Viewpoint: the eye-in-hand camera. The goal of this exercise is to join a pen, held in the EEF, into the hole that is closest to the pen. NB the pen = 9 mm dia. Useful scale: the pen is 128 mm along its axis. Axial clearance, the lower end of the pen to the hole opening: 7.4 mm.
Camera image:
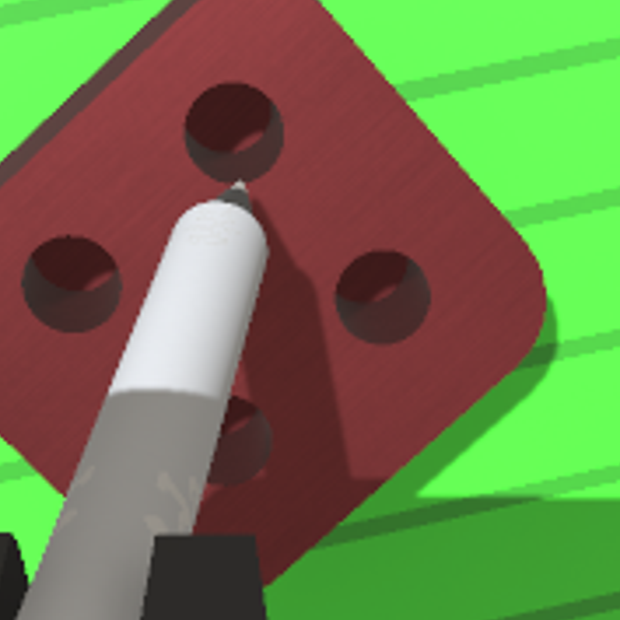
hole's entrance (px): (234,133)
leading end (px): (240,185)
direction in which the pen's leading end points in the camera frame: [0.01, -0.50, 0.86]
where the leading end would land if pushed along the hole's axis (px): (237,173)
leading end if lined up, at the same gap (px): (237,145)
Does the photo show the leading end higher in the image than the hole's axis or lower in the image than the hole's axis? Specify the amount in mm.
lower, 4.0 mm
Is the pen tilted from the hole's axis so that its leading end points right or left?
right
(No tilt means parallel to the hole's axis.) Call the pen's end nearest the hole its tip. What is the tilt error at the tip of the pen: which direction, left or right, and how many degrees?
Right, 9°
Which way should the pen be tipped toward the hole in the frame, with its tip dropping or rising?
dropping
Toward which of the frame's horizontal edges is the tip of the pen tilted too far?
Toward the top edge
